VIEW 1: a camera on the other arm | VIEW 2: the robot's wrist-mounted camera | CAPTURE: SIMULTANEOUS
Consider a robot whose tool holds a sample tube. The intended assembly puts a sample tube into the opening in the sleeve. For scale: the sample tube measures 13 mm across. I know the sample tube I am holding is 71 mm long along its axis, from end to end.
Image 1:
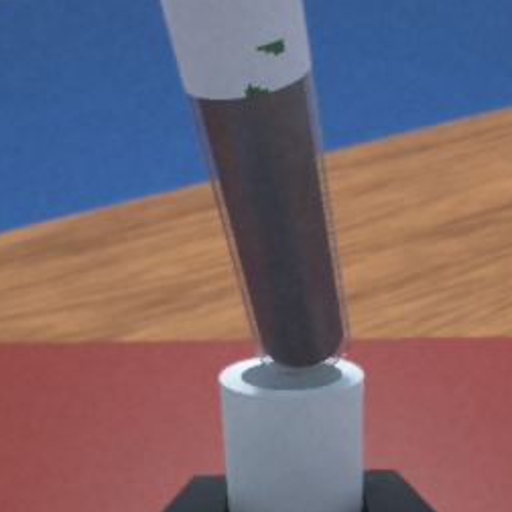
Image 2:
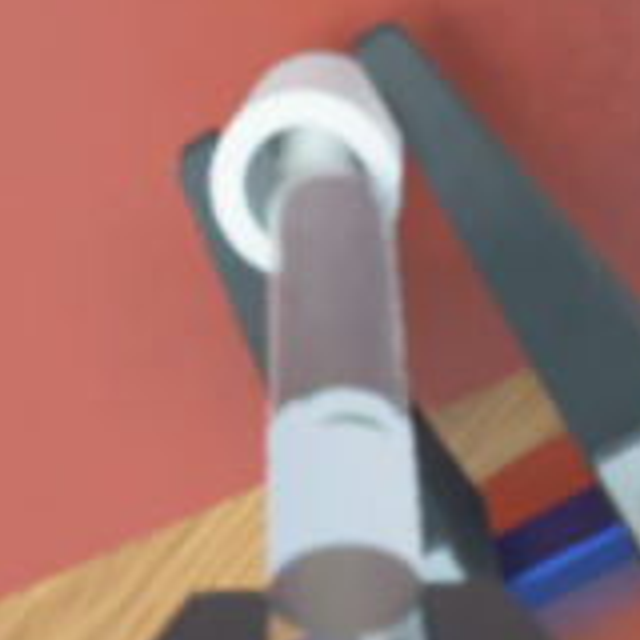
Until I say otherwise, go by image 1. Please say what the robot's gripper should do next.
Tilt the sample tube's tail end 8.7° right and 22.2° to the far side, pivoting on its tip. Move the sample tube 1.9 mm left and 2.4 mm to the far side. Then slide it straight in.
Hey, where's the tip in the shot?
(305, 348)
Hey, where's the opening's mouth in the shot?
(291, 374)
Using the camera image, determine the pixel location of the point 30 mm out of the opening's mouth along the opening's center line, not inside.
(284, 145)
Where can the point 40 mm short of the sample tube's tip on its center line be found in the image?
(236, 23)
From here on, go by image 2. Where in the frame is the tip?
(330, 208)
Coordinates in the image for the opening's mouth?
(306, 189)
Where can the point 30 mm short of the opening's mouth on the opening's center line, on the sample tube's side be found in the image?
(285, 259)
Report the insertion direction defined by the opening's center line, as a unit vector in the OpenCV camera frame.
[-0.03, -0.45, 0.89]
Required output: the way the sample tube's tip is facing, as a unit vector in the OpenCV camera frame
[-0.08, -0.76, 0.64]
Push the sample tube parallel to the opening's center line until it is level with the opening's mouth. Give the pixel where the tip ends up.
(332, 199)
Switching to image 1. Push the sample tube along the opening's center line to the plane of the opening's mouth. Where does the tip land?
(305, 379)
